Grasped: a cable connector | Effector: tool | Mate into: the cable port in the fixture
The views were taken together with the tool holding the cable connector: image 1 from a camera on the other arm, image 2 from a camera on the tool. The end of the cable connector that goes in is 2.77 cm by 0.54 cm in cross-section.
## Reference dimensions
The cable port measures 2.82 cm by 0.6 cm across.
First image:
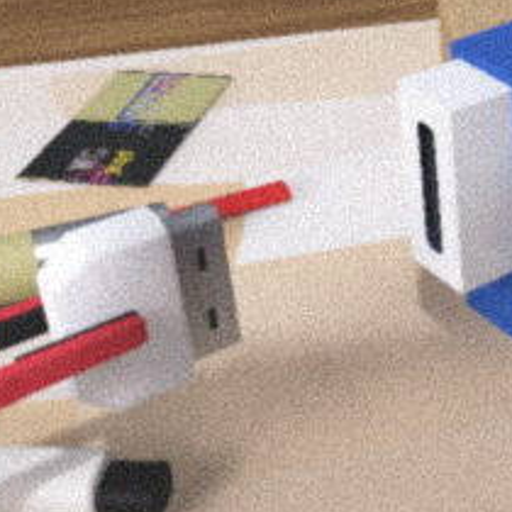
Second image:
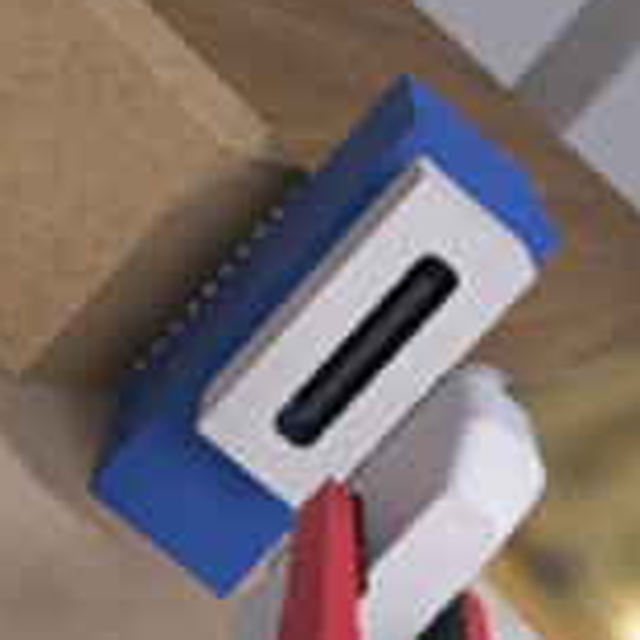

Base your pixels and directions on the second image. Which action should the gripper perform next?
It's lined up and straight, so guide it straight in.
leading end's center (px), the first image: (224, 272)
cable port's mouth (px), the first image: (430, 189)
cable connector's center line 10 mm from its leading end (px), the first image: (169, 294)
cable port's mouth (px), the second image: (365, 352)
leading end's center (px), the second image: (375, 485)
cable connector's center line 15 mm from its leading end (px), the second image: (379, 546)
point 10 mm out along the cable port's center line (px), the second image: (367, 378)
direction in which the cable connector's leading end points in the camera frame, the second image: [-0.01, -0.25, 0.97]
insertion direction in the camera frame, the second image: [-0.01, -0.25, 0.97]
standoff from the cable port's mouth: 42.7 mm
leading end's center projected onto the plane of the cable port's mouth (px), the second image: (367, 353)
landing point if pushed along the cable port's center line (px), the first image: (431, 189)
